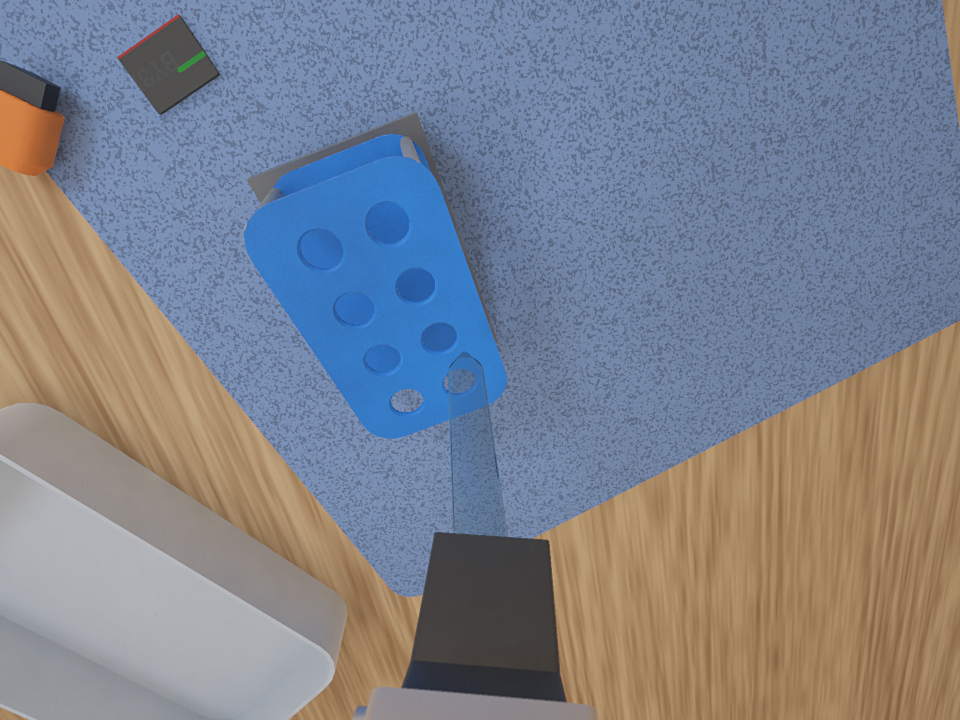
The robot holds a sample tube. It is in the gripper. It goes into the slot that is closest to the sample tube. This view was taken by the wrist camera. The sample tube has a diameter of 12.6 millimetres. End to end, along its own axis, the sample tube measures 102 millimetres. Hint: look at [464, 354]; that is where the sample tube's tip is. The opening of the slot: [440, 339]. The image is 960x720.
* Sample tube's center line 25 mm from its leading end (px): [467, 396]
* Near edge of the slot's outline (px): [436, 324]
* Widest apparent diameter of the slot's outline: 35 px
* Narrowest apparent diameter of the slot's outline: 30 px
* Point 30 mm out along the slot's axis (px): [450, 384]
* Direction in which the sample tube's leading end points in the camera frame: [-0.07, -0.56, 0.83]
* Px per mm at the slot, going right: 2.5
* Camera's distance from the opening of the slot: 18.0 cm
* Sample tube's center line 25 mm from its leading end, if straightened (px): [476, 396]
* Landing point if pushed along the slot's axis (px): [457, 333]
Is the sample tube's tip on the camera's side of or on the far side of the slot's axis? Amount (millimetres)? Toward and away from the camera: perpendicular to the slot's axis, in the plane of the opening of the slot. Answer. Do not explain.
Camera's side, 0.5 mm
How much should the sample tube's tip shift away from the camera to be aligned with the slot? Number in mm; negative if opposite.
0.5
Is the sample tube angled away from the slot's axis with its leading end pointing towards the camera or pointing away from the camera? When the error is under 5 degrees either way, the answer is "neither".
neither
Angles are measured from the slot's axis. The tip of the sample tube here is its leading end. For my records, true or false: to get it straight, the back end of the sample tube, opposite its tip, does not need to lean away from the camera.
False
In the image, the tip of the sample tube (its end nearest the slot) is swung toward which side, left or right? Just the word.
right
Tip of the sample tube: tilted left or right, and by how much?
Right by 6.2°
